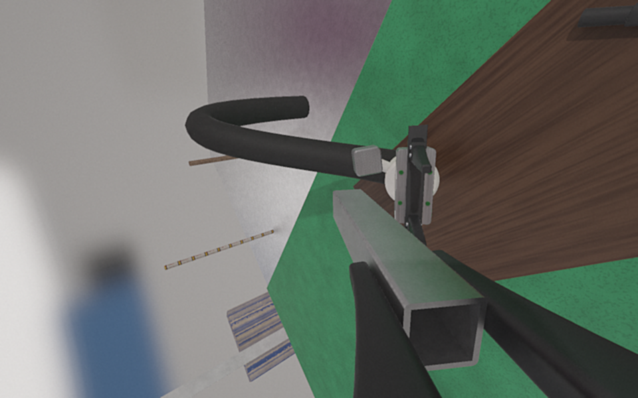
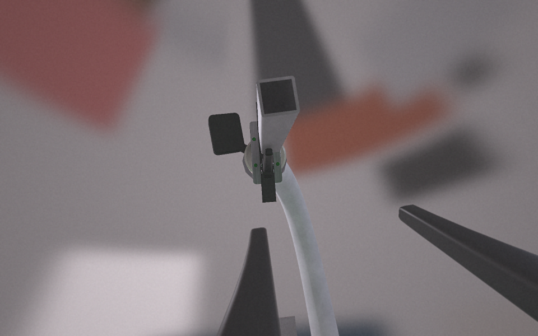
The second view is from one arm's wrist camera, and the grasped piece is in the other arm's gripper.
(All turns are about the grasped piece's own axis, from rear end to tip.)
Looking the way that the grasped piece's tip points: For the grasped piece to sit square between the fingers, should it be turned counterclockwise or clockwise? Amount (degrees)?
Counterclockwise, 5°

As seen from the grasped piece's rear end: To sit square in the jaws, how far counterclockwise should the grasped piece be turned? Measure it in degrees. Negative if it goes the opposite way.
5
